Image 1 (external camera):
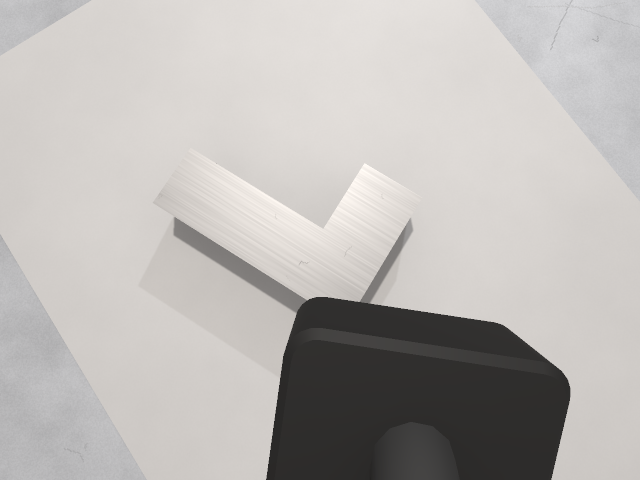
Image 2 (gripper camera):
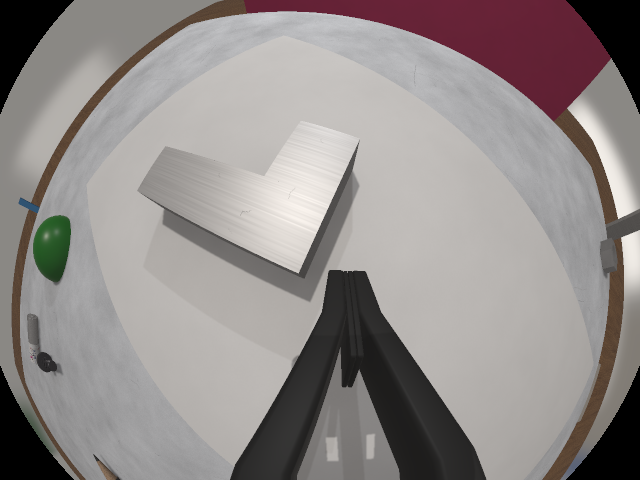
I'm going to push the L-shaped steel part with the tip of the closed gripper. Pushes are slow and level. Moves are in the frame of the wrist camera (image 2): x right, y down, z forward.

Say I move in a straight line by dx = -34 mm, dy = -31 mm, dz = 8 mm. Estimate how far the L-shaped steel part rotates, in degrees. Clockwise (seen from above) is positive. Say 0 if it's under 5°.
0
